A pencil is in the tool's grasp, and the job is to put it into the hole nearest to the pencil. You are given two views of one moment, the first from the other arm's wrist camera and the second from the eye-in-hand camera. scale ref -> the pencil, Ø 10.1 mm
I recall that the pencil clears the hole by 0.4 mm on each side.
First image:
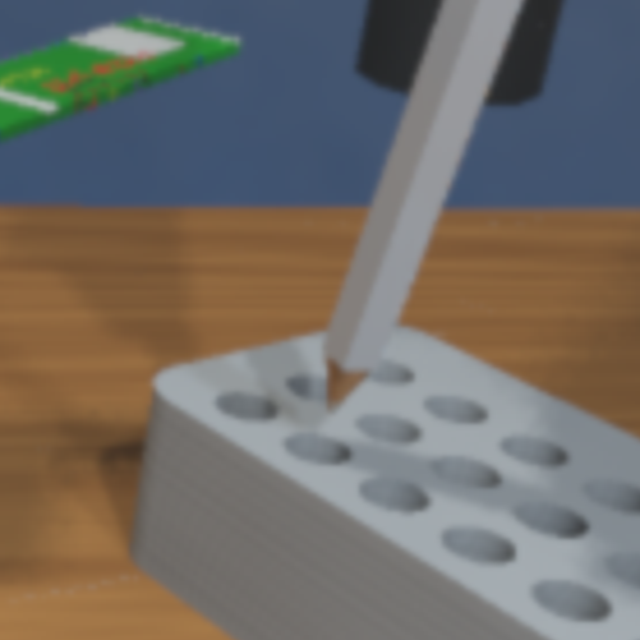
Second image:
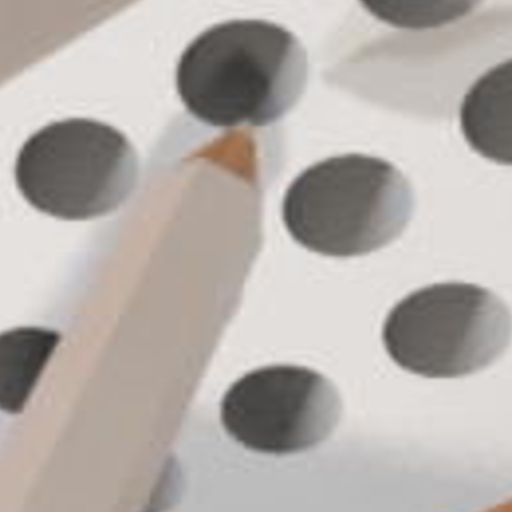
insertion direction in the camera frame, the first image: [-0.07, 0.89, 0.45]

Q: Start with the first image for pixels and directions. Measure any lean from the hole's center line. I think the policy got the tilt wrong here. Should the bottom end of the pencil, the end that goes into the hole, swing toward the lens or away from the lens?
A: toward

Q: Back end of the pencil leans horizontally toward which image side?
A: Right
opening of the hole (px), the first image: [317, 448]
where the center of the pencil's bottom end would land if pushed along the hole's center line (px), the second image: [239, 83]
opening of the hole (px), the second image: [242, 75]
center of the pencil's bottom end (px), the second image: [246, 125]
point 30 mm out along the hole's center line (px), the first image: [352, 275]

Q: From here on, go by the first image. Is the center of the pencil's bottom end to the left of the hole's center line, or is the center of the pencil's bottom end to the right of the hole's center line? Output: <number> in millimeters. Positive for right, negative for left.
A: 0.9

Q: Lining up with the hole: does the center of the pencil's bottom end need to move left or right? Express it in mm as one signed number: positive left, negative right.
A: 0.9
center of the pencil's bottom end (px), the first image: [330, 411]
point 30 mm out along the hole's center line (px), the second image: [277, 275]
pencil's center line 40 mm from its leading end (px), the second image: [101, 420]
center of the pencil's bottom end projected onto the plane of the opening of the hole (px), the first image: [322, 449]
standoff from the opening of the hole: 6.9 mm
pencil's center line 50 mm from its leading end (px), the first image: [425, 156]
